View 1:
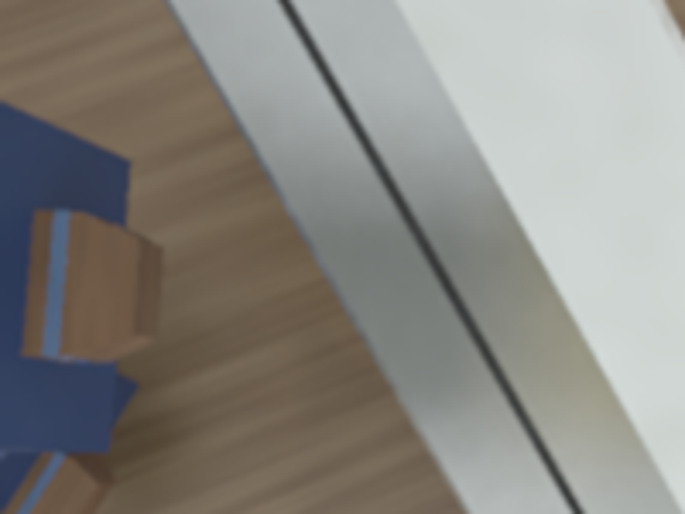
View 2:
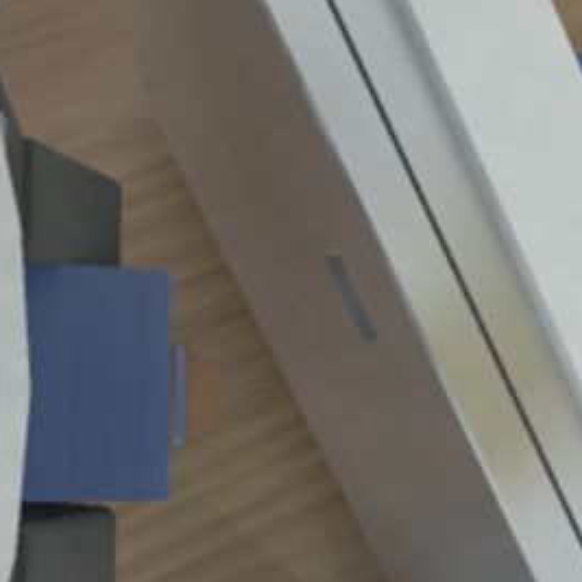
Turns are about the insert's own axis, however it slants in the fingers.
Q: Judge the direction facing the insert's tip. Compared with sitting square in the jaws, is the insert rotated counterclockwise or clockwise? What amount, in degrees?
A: clockwise, 8°
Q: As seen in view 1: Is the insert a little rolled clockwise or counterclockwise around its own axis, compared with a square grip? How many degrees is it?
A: clockwise, 8°
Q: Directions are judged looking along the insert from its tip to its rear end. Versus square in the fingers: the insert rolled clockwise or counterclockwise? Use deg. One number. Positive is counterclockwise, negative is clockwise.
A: -8
